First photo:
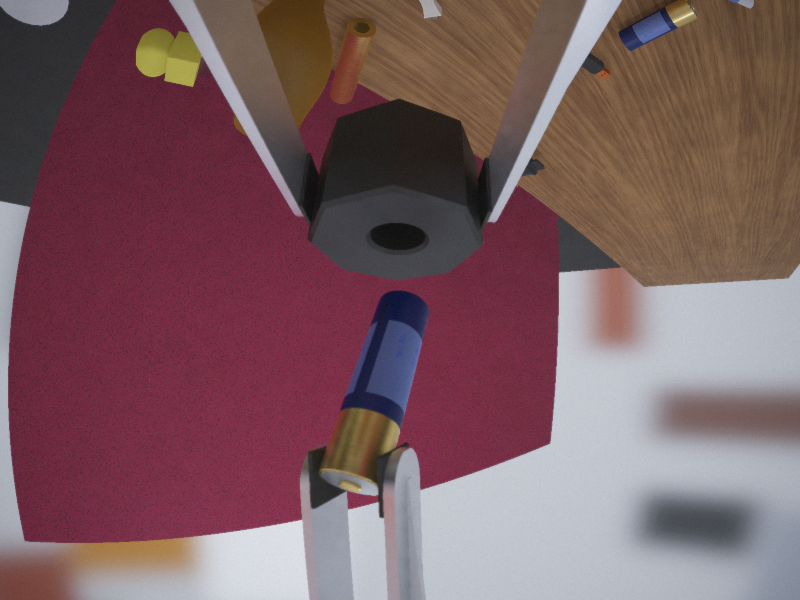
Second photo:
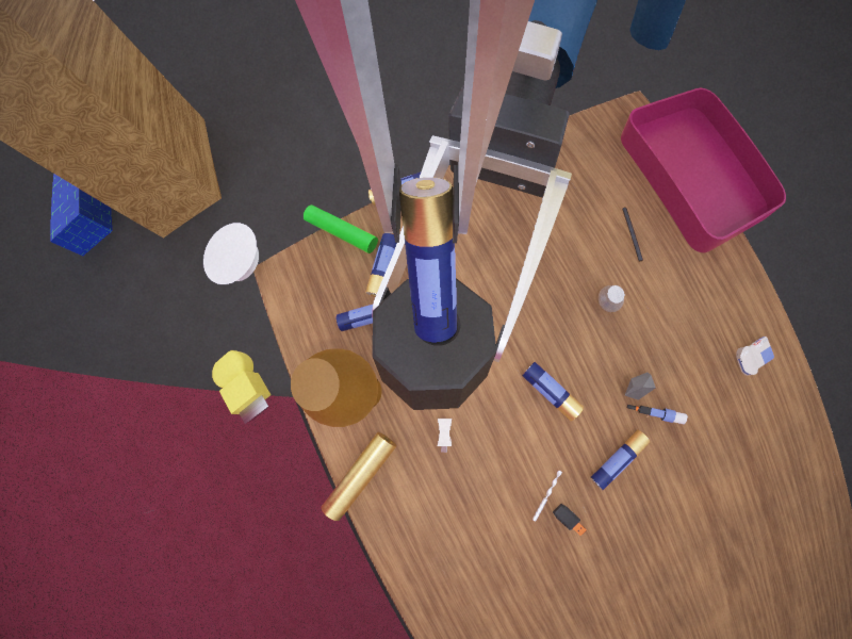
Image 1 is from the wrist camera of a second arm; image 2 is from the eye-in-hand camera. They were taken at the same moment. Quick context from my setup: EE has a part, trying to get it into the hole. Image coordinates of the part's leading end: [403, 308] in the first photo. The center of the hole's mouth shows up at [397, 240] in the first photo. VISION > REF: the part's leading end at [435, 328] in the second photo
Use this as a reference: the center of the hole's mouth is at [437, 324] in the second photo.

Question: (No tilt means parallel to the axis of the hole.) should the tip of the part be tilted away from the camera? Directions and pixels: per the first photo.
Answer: no
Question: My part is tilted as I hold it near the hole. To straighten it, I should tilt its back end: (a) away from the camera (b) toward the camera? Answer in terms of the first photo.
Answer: a
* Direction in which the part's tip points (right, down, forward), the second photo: [0.07, 0.75, 0.66]
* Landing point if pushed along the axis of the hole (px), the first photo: [405, 255]
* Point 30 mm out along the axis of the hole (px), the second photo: [438, 294]
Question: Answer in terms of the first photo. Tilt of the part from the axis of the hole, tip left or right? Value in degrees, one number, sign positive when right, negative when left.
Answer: +11
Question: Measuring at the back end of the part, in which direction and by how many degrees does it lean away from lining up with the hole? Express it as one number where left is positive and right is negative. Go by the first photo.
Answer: +11°
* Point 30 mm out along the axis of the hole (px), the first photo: [393, 320]
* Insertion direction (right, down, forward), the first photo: [0.04, -0.93, 0.38]
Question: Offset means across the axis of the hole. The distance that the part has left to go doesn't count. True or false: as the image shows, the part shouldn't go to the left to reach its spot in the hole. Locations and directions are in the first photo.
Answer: False
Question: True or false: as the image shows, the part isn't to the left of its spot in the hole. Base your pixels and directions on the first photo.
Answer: True
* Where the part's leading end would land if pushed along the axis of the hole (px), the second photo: [435, 346]
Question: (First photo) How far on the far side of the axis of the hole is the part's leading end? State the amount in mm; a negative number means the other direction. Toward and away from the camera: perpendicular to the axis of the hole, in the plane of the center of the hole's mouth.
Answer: +11.0
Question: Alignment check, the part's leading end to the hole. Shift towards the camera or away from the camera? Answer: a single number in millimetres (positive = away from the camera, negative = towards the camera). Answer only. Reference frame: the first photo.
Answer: -11.0
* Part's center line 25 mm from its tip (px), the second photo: [432, 280]
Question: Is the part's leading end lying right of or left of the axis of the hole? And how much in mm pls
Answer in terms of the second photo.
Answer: 0.9 mm left
